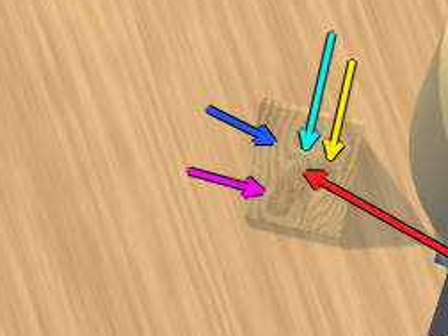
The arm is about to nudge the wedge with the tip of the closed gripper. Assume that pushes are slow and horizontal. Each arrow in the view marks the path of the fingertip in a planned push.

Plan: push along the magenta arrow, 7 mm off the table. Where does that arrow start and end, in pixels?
From (190, 171) to (260, 190)

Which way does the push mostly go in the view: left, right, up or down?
right

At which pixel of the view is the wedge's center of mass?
(305, 158)

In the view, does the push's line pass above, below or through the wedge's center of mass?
Below it

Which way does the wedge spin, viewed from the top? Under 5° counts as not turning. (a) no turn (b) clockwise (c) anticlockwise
c
